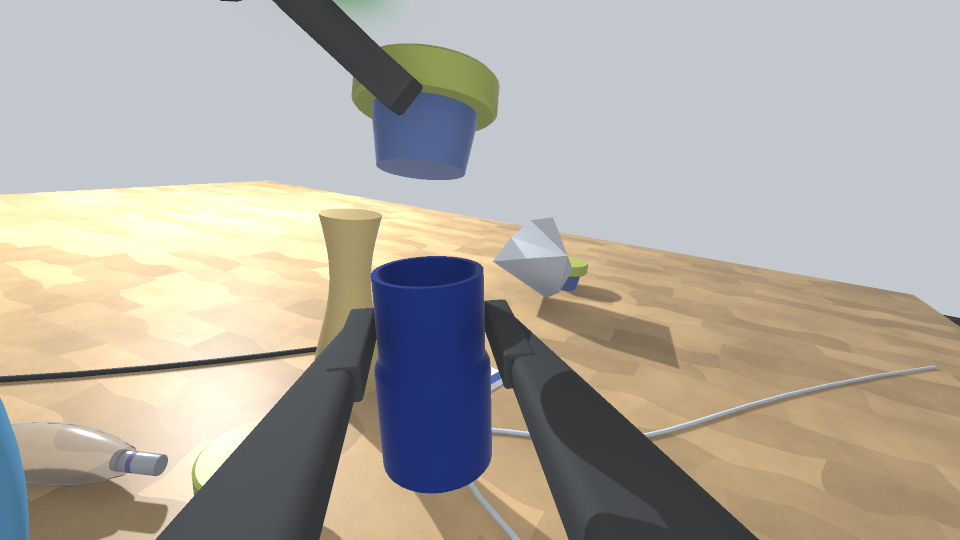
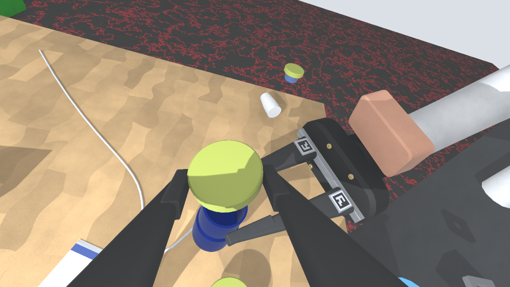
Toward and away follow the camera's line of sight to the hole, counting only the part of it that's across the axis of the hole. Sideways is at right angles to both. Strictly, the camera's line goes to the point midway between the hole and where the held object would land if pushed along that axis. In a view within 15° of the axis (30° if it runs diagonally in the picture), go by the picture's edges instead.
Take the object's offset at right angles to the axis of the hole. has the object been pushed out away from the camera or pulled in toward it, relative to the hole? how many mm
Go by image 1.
pushed out away from the camera, 3 mm
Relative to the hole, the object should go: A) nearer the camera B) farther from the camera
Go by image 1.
A
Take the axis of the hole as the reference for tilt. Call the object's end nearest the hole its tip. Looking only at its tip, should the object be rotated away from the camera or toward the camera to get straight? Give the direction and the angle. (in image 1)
Away from the camera, 17°
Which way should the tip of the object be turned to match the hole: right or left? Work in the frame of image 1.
Right
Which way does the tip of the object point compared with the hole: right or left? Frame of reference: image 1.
Left
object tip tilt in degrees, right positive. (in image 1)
-8
